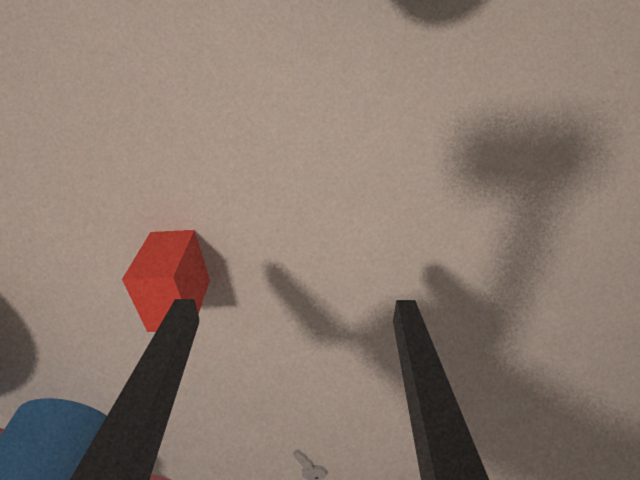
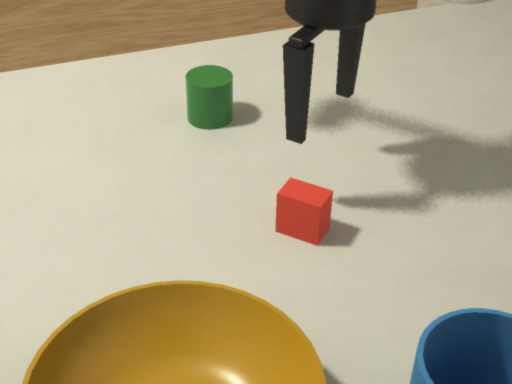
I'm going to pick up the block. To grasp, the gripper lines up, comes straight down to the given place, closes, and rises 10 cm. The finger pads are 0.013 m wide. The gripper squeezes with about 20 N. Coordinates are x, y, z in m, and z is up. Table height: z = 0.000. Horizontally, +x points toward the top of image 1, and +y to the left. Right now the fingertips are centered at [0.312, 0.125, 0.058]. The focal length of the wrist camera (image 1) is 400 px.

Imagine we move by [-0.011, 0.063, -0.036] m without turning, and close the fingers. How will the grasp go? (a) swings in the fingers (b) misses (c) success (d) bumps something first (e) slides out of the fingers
c

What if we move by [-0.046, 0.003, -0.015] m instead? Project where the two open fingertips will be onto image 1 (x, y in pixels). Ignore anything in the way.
[216, 355] and [373, 356]

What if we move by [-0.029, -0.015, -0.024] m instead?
[253, 315] and [412, 315]
